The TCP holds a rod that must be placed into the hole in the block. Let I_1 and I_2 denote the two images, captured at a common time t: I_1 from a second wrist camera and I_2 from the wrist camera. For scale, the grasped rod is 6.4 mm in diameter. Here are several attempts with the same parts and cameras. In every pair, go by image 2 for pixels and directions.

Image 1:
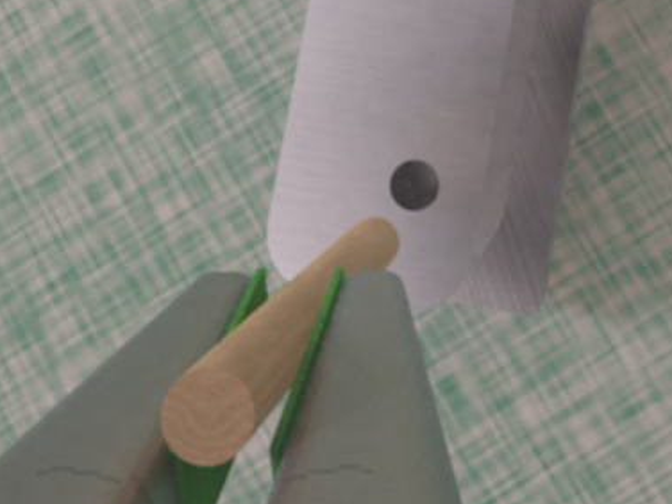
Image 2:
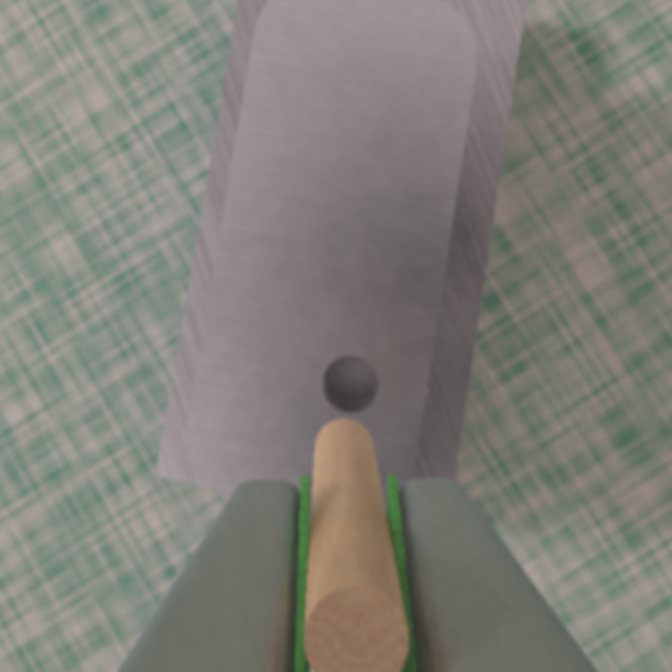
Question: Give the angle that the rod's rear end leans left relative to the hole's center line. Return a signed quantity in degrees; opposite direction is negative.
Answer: -3
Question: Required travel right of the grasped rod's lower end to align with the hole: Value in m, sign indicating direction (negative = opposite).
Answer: 0.000
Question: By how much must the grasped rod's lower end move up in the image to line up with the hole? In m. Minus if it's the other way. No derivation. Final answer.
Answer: 0.003
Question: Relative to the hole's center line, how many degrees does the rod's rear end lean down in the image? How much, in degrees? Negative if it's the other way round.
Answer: 0
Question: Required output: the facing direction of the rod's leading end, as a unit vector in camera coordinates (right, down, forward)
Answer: [0.02, 0.11, 0.99]

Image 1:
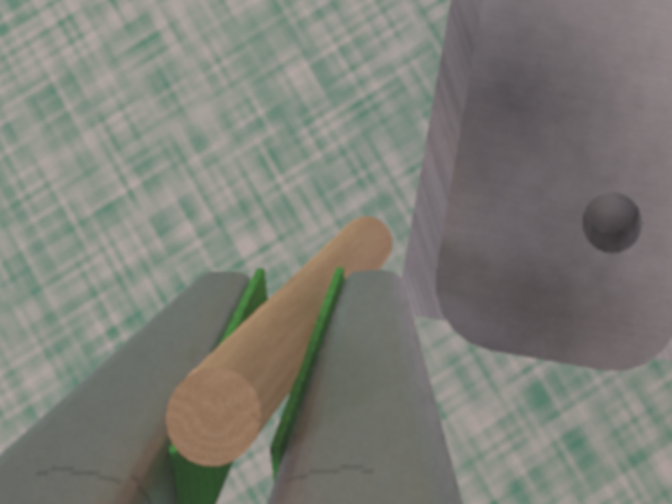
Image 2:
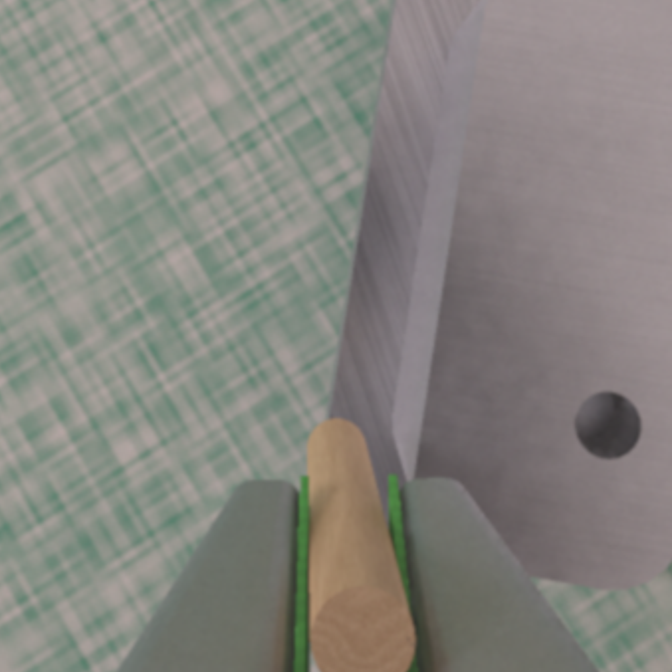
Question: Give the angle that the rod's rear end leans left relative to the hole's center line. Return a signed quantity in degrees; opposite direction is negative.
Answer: -1
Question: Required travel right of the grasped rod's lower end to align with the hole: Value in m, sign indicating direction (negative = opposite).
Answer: 0.029
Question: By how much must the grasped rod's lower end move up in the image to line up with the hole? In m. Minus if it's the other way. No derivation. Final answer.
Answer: 0.002
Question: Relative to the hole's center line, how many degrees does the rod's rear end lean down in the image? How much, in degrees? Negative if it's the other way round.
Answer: 0
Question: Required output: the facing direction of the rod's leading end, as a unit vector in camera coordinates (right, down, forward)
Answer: [-0.01, 0.10, 0.99]

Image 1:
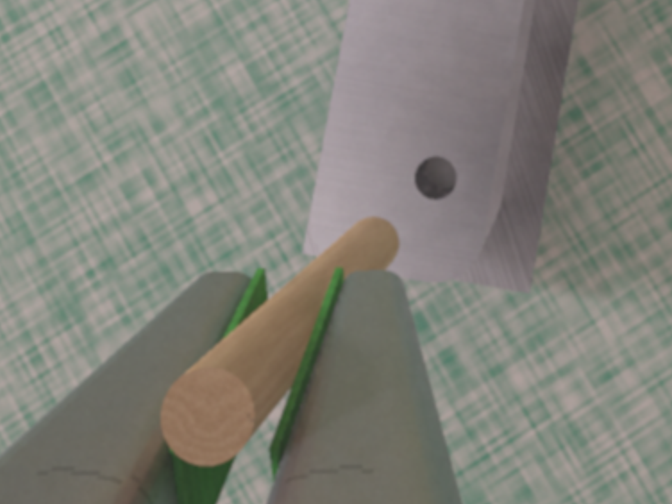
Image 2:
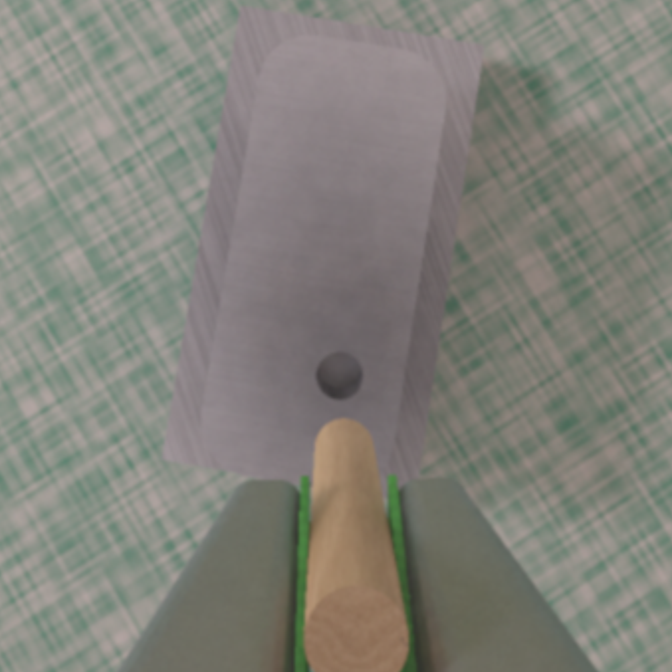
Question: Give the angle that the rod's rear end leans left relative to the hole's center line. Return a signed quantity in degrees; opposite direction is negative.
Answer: 0
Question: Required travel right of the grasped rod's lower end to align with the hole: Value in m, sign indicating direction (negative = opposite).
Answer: 0.000
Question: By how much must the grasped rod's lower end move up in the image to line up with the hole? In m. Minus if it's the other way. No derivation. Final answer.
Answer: 0.000
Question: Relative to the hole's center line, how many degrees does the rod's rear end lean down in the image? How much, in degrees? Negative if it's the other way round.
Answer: 0
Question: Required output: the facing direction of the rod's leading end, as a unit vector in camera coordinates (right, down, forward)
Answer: [0.02, 0.11, 0.99]

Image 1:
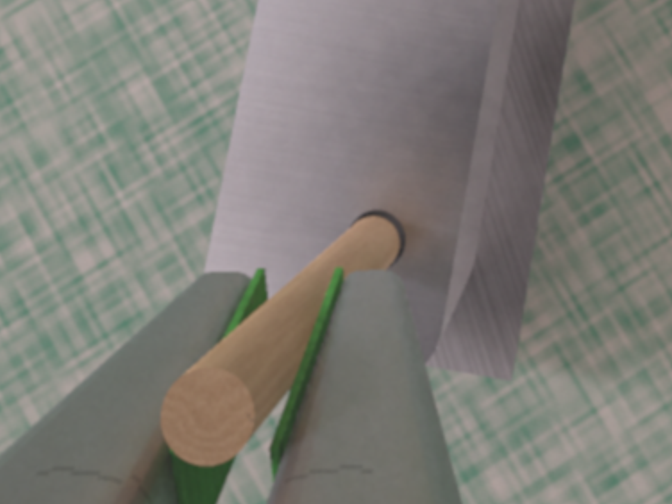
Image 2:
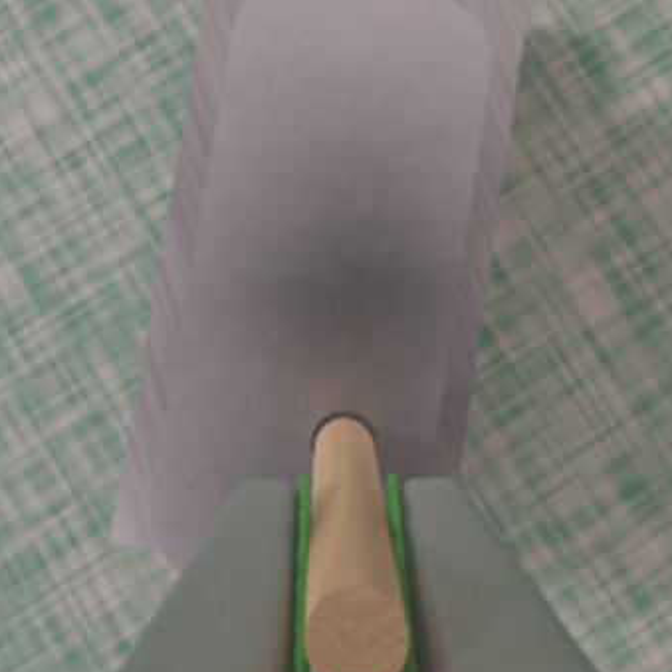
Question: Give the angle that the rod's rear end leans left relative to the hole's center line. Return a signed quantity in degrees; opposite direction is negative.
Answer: 0
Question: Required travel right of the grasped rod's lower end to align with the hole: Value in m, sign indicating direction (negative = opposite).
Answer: 0.000
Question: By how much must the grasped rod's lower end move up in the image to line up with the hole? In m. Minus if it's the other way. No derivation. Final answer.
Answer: 0.000
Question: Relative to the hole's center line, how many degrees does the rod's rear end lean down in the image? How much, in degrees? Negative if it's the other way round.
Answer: 1
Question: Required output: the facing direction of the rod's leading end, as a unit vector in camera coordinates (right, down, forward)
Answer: [0.02, 0.11, 0.99]

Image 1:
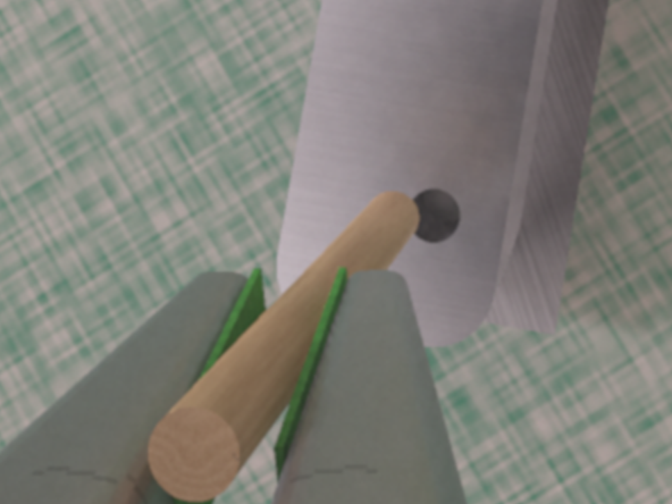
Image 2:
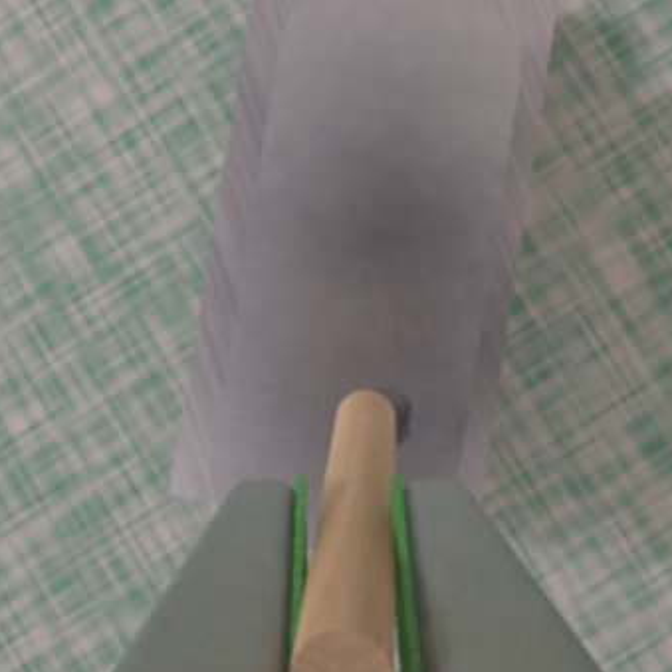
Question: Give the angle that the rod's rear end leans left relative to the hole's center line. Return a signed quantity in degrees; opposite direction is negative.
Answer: 2
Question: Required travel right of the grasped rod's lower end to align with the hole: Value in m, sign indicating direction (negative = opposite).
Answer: 0.002
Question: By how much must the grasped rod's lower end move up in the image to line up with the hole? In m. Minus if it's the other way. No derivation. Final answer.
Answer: -0.003
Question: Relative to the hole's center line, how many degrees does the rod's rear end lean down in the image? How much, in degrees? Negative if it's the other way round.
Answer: 3
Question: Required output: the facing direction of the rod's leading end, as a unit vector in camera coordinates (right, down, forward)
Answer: [0.07, 0.00, 1.00]

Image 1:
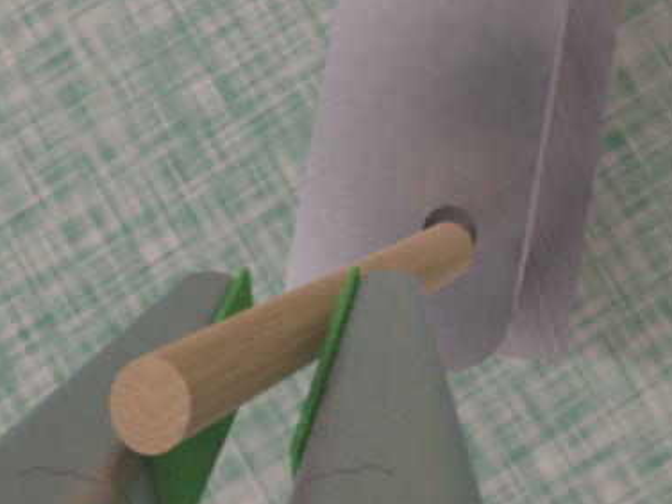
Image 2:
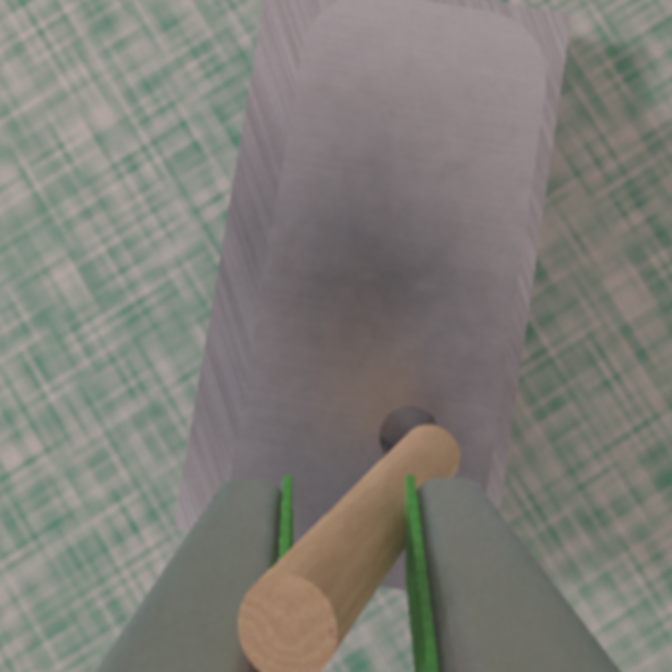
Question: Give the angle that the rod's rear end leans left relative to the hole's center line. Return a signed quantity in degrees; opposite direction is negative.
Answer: 14
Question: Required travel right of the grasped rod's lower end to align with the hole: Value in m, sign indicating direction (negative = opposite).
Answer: -0.001
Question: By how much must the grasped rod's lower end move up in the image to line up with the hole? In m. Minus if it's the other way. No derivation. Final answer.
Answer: 0.000
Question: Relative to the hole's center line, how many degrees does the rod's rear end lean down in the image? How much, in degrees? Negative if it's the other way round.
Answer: -1
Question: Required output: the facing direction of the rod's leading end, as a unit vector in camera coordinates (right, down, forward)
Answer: [0.26, 0.12, 0.96]
